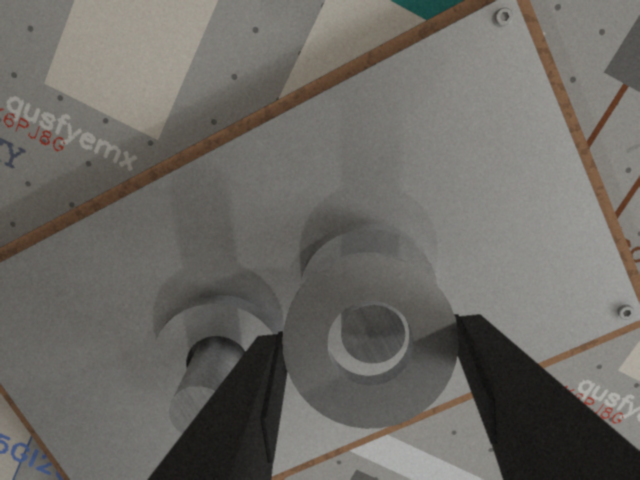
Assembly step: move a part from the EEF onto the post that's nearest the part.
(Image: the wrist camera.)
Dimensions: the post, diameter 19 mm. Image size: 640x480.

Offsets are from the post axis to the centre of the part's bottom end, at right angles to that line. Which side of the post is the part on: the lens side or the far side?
the lens side
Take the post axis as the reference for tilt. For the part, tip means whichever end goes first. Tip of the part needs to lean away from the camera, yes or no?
No
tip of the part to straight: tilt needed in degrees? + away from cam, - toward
-11°
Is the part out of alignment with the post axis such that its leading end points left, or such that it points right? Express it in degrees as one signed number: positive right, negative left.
-3
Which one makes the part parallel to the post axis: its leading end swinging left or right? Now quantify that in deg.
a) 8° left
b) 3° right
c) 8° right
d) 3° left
b
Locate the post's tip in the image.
x=373, y=334
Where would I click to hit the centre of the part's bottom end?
x=368, y=335
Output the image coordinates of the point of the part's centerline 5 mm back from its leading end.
x=369, y=339
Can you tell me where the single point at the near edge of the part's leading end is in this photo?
x=358, y=252
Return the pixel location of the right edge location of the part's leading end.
x=451, y=326
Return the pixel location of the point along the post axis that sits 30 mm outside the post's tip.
x=379, y=386
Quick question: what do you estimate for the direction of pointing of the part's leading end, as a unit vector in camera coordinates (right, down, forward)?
[0.00, -0.09, 1.00]
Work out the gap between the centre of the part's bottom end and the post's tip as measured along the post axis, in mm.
7.2
